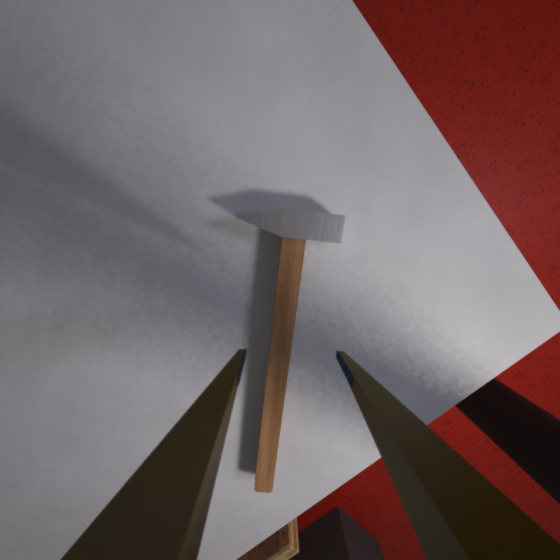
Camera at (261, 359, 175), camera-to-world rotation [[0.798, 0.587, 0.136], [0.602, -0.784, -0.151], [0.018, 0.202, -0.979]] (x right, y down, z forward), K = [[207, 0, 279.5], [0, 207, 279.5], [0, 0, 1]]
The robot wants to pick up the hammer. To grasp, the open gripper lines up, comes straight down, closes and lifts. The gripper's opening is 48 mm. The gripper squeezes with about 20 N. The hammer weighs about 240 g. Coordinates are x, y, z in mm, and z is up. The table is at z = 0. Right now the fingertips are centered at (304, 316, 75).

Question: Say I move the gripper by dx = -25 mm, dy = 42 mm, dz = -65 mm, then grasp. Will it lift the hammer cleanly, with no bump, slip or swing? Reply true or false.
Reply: true

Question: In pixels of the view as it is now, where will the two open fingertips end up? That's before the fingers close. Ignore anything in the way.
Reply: (263, 251) and (323, 253)

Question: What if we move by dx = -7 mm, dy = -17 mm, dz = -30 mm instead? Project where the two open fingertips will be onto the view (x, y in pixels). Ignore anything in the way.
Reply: (229, 340) and (300, 341)

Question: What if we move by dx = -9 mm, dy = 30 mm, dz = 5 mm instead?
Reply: (265, 302) and (364, 305)

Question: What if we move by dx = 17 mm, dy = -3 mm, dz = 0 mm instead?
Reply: (269, 373) and (356, 375)

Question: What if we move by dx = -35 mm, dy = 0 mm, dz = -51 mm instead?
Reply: (217, 289) and (281, 291)
